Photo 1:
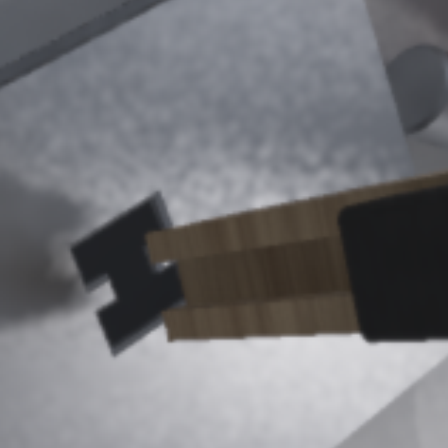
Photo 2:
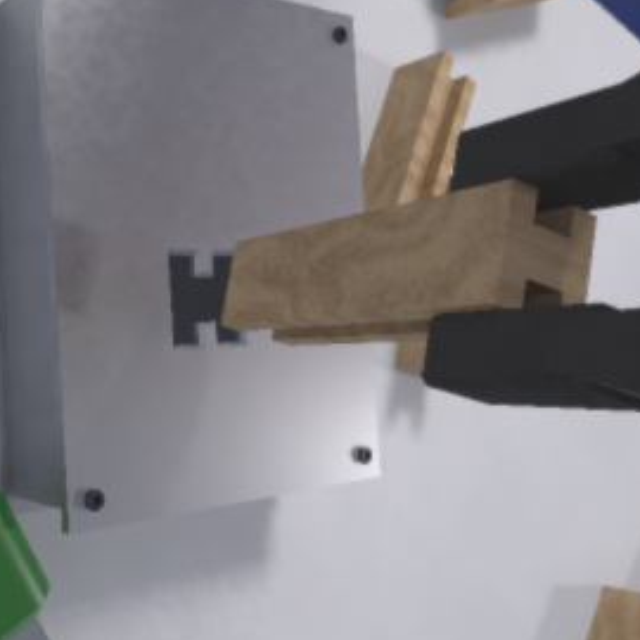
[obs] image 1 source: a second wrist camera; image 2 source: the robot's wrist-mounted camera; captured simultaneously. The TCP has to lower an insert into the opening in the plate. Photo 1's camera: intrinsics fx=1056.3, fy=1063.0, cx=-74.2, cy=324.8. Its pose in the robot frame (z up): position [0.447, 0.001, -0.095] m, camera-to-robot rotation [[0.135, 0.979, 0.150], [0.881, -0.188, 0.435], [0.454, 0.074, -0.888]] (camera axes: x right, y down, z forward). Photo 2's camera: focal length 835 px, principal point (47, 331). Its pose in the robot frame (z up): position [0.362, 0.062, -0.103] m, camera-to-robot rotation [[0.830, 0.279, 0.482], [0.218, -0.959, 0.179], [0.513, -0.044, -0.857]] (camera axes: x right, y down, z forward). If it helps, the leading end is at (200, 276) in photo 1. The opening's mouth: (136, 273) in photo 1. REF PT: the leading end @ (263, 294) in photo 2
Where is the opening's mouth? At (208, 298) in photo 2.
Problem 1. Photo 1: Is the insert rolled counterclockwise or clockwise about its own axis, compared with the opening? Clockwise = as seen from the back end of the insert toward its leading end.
Clockwise
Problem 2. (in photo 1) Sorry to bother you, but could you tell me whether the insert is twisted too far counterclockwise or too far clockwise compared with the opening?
Clockwise
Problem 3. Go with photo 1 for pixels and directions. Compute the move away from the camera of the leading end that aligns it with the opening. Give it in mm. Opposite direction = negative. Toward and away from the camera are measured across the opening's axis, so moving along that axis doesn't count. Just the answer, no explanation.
0.3
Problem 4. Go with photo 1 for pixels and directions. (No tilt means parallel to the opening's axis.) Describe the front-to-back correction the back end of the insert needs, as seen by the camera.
Leaning away from the camera
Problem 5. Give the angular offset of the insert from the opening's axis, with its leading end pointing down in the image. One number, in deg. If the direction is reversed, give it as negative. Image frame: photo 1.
6.4
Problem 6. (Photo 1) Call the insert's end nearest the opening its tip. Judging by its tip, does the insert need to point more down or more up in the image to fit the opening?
up
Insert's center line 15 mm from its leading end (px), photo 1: (270, 267)
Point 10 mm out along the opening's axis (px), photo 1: (177, 275)
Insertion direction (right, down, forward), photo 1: [-0.45, -0.07, 0.89]
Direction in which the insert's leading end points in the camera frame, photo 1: [-0.40, 0.04, 0.92]
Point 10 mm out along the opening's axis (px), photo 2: (243, 294)
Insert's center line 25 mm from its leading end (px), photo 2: (362, 281)
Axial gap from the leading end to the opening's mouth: 15.3 mm
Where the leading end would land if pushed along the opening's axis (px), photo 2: (207, 300)
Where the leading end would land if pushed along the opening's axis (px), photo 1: (134, 273)
